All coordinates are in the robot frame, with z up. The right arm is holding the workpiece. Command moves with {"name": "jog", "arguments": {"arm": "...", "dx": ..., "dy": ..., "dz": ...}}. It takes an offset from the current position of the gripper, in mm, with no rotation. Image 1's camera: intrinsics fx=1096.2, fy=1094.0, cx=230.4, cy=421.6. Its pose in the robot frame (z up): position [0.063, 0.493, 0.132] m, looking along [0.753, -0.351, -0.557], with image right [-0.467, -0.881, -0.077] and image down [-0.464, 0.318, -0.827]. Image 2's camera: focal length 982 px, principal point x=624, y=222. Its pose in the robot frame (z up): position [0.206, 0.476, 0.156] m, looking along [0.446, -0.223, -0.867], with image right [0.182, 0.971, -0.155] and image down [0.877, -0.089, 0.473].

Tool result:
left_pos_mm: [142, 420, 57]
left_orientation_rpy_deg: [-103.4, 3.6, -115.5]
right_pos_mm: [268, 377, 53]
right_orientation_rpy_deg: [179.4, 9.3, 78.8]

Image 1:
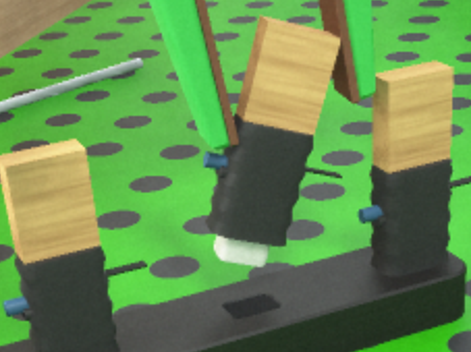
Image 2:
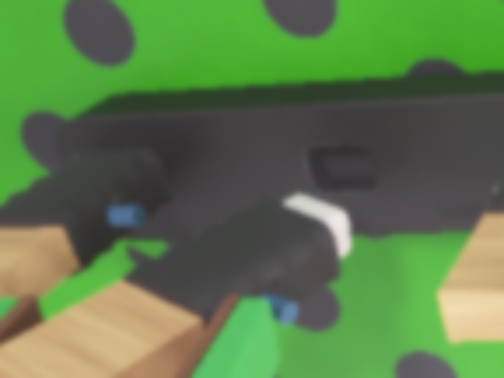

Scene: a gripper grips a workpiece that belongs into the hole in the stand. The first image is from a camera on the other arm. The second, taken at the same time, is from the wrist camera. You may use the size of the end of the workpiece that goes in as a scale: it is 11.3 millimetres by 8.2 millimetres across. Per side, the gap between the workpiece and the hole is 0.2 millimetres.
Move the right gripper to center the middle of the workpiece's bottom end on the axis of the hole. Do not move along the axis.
{"name": "jog", "arguments": {"arm": "right", "dx": -5, "dy": 0, "dz": 0}}
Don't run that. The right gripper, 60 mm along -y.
{"name": "jog", "arguments": {"arm": "right", "dx": 0, "dy": -60, "dz": 0}}
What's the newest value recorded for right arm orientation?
[179.4, 9.3, 78.8]
